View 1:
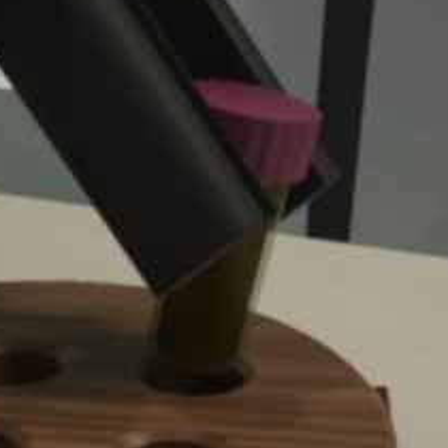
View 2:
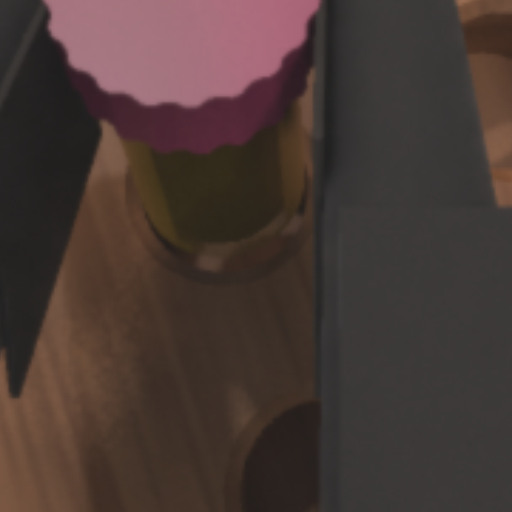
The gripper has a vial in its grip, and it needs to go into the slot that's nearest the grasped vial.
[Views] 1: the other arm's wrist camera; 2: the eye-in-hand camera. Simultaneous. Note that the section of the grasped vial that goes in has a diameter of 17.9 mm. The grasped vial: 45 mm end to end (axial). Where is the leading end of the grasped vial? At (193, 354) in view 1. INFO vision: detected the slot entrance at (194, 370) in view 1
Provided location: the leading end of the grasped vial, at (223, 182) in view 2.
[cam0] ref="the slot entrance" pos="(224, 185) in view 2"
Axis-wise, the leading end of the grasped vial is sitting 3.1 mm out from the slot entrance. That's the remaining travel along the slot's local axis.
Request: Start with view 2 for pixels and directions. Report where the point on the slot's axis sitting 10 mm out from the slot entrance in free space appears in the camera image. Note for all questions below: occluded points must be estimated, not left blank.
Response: (221, 168)
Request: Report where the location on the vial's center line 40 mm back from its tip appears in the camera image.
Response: (188, 10)
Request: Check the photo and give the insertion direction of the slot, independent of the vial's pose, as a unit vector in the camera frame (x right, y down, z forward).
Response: [-0.04, 0.27, 0.96]
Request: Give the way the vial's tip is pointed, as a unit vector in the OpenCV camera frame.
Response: [0.00, 0.45, 0.89]
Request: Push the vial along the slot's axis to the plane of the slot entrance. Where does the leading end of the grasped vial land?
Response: (224, 187)
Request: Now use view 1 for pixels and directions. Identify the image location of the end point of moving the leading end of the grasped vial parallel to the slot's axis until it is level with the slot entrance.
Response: (193, 370)
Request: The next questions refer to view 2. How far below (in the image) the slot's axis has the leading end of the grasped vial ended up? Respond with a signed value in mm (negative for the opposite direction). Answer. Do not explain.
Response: 0.2
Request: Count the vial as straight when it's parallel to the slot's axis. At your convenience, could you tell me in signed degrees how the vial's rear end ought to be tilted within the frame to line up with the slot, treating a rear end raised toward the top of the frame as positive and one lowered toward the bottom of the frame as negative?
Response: -11°
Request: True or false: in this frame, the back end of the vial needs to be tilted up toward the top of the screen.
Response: False
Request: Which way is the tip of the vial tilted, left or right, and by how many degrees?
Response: Right, 2 degrees
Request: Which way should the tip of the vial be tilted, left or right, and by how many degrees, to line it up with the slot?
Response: Left, 2 degrees
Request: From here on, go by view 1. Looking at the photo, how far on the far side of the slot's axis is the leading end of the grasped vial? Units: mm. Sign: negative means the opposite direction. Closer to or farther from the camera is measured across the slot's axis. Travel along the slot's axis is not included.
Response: 0.1
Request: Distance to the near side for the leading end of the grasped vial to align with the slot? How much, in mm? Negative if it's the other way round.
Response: 0.1
